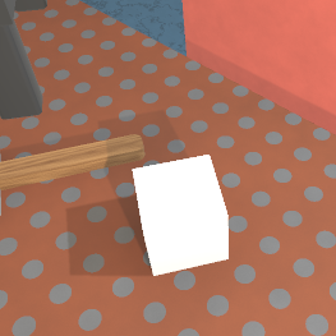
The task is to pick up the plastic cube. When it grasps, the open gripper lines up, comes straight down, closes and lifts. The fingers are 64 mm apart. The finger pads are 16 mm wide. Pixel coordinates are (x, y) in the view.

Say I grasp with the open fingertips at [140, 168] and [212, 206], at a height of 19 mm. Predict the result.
A finger hits the plastic cube on the way in.
